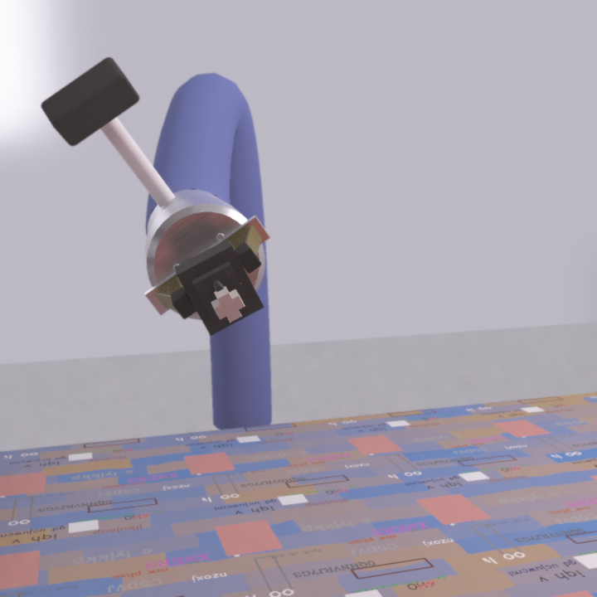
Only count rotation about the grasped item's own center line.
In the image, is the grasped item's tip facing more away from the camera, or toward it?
Toward
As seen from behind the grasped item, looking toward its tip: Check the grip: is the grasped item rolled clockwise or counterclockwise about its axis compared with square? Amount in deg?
Counterclockwise, 8°
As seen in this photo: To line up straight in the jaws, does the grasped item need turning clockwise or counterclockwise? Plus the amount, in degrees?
Counterclockwise, 8°
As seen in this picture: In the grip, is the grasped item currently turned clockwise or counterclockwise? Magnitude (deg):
Clockwise, 8°
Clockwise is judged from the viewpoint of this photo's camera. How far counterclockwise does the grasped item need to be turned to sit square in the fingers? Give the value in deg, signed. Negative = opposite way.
8
